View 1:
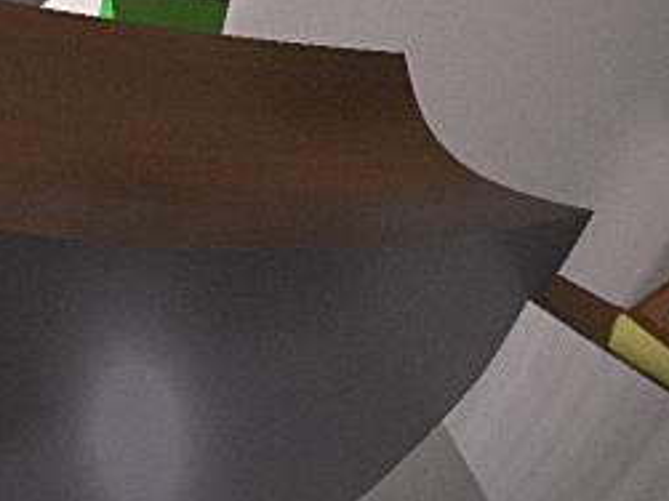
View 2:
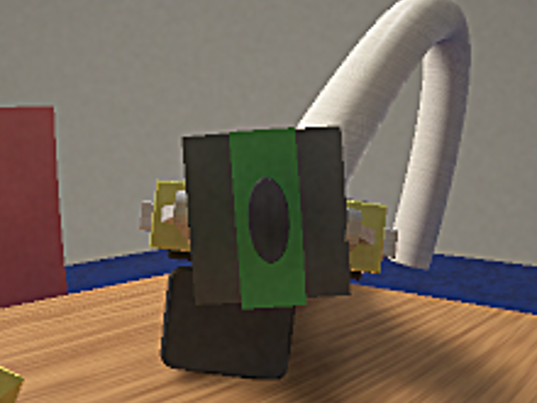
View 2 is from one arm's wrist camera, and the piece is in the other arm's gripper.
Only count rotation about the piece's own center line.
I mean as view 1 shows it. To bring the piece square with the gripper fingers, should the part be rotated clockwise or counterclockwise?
counterclockwise
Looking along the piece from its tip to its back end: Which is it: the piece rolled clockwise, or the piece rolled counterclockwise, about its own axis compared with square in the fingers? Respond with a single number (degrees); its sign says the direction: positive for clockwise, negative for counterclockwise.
-10
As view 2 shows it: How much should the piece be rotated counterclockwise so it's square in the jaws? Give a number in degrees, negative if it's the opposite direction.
-10
